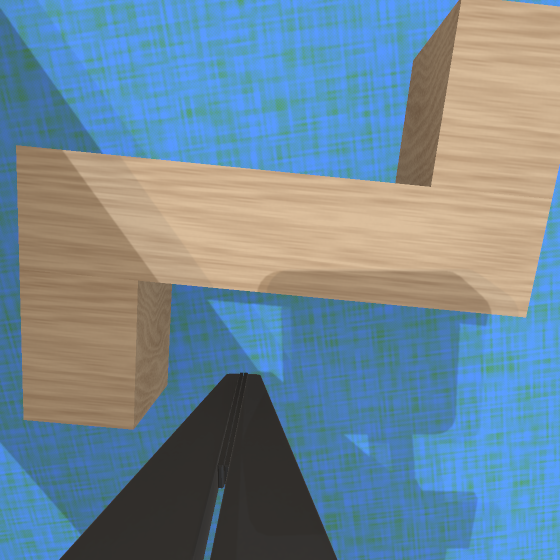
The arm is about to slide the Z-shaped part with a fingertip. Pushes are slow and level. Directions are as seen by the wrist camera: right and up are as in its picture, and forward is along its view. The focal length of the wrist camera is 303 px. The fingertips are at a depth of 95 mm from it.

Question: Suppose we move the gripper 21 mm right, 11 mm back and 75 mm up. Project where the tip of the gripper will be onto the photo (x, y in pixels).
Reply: (315, 121)

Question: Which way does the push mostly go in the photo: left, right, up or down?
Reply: up

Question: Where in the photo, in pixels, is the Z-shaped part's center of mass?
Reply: (281, 234)

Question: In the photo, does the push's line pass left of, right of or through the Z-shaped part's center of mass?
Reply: Through it

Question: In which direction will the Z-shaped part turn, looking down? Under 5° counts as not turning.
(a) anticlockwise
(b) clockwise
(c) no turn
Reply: c
